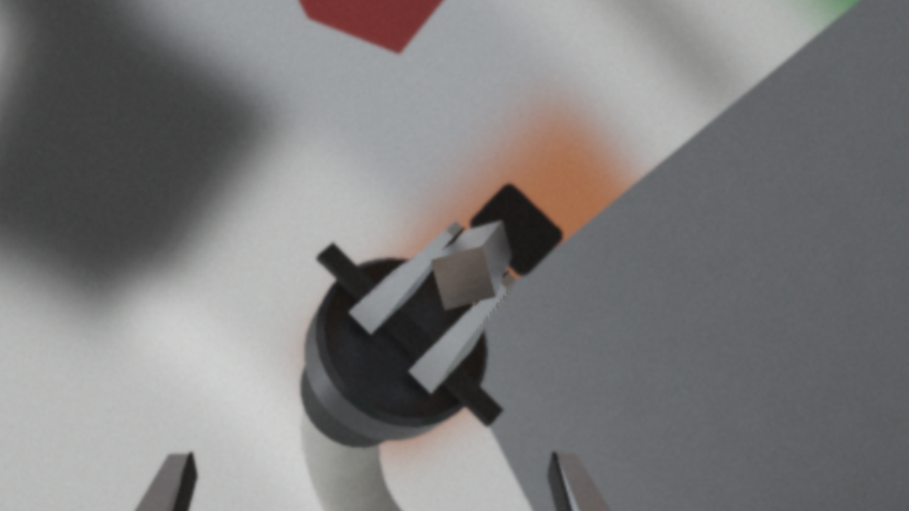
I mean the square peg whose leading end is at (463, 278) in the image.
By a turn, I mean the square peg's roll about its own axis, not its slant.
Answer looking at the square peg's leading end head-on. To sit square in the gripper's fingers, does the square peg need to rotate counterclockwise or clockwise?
Counterclockwise

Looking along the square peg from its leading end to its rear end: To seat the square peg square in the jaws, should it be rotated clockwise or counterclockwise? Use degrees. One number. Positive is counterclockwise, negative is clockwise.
31

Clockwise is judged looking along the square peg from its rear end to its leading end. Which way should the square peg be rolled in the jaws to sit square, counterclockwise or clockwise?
Clockwise

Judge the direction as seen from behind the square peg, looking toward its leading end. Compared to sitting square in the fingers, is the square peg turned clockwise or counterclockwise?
Counterclockwise
